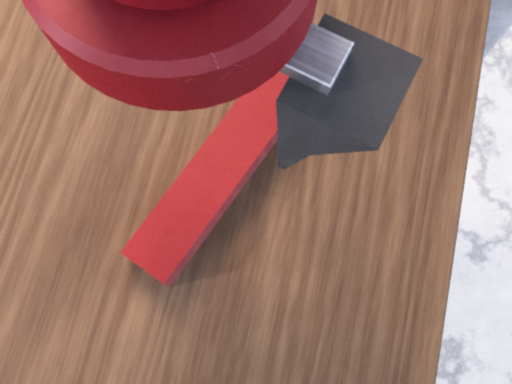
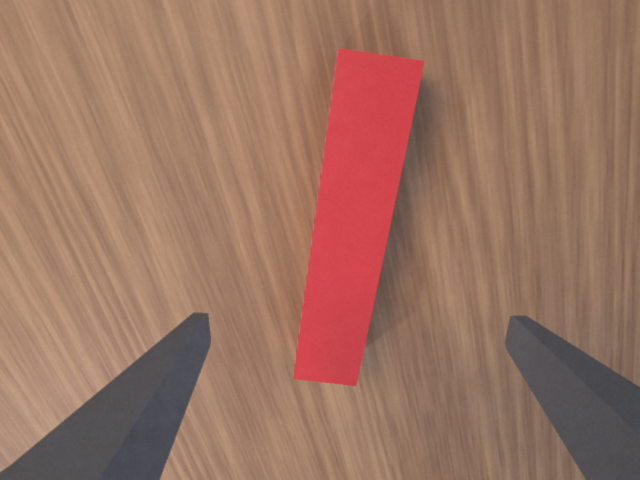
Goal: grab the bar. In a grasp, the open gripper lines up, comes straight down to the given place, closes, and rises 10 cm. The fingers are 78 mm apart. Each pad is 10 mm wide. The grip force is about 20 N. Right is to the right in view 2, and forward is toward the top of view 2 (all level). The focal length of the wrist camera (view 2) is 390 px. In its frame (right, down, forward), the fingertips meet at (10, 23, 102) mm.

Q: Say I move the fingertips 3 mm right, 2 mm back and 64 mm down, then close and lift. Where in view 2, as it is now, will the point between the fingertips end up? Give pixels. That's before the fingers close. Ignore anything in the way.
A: (352, 245)

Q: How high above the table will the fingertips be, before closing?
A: 24 mm

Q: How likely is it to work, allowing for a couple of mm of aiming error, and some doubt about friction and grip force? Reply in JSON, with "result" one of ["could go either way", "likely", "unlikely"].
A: {"result": "could go either way"}
